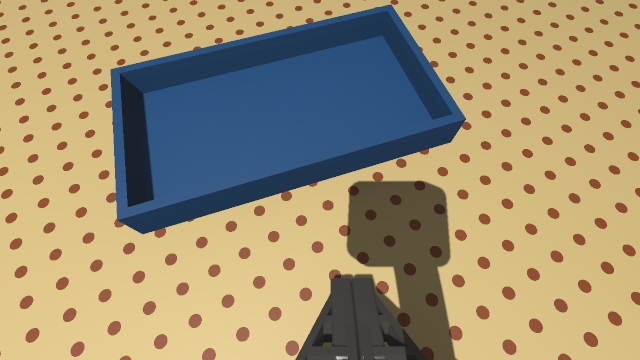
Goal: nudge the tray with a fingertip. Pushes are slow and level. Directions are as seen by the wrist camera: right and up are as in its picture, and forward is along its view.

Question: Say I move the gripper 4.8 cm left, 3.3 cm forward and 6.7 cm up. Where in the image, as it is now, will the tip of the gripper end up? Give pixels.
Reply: (242, 123)

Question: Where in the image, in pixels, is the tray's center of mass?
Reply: (282, 110)

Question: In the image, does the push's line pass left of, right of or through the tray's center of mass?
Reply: Left of it

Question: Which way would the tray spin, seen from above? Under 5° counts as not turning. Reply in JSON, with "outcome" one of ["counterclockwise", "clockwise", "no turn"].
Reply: {"outcome": "clockwise"}
